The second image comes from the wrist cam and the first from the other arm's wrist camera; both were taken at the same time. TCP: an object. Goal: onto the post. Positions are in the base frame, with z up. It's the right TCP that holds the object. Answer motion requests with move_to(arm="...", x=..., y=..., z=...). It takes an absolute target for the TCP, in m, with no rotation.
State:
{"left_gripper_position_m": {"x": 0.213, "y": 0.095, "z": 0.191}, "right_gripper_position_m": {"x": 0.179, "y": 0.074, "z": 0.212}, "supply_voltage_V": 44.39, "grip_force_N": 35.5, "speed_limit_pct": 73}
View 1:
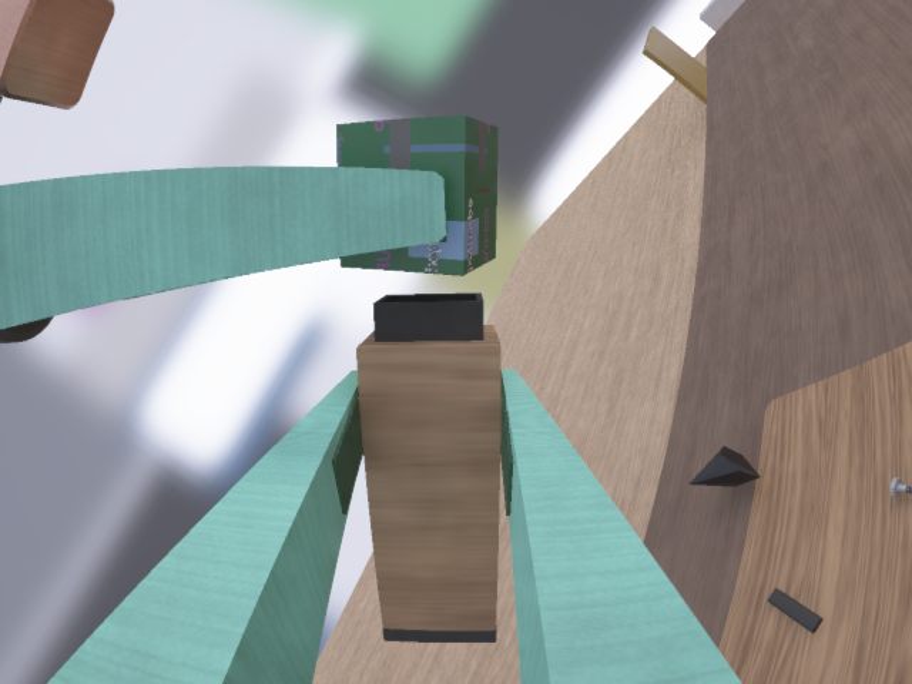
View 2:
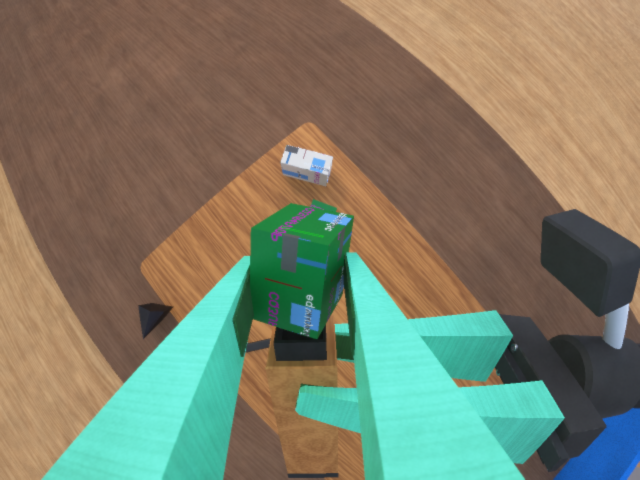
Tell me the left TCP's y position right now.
0.095 m
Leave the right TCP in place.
move_to(arm="right", x=0.179, y=0.074, z=0.212)
